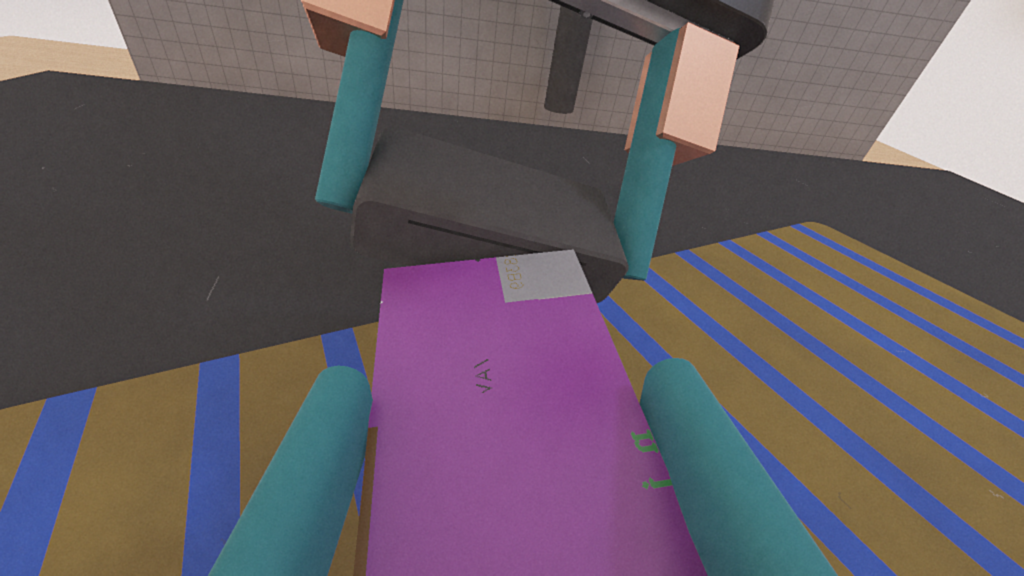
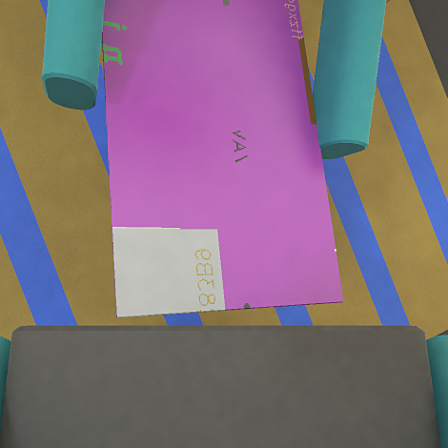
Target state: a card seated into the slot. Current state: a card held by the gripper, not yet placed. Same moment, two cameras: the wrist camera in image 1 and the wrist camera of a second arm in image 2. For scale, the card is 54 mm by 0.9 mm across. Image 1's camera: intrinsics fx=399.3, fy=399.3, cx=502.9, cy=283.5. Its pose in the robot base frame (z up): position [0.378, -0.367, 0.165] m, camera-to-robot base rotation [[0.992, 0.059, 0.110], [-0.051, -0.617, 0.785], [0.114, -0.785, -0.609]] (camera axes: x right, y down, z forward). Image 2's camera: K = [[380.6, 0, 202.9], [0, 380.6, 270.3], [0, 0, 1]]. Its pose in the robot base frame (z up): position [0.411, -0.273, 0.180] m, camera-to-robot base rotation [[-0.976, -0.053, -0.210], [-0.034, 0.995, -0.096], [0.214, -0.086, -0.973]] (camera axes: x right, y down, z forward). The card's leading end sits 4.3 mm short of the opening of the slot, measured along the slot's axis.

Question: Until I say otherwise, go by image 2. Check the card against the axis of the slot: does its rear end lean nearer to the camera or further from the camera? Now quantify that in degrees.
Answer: 5 degrees nearer
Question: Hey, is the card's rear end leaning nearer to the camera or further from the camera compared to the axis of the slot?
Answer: nearer
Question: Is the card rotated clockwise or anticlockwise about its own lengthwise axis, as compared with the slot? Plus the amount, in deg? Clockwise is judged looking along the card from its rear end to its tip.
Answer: 20 degrees anticlockwise
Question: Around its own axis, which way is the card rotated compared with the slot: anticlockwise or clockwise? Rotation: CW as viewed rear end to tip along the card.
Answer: anticlockwise
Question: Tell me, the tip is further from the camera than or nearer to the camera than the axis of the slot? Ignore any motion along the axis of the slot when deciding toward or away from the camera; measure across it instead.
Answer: further
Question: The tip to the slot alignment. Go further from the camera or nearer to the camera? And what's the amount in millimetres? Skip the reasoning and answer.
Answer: 4.1 mm nearer
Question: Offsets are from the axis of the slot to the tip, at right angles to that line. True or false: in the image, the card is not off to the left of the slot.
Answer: True
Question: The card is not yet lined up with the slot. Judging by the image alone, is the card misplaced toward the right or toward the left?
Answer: Toward the right
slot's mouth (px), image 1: (502, 244)
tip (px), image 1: (481, 259)
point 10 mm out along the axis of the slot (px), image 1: (503, 268)
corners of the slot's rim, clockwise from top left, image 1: (412, 220), (584, 262), (582, 265), (411, 224)
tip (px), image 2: (242, 309)
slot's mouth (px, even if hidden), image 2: (218, 327)
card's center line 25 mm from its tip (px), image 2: (230, 200)
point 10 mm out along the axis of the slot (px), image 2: (218, 280)
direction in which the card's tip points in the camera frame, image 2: [0.09, 0.98, -0.16]
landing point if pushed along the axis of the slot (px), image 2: (243, 329)
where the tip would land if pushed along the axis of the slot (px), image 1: (481, 249)
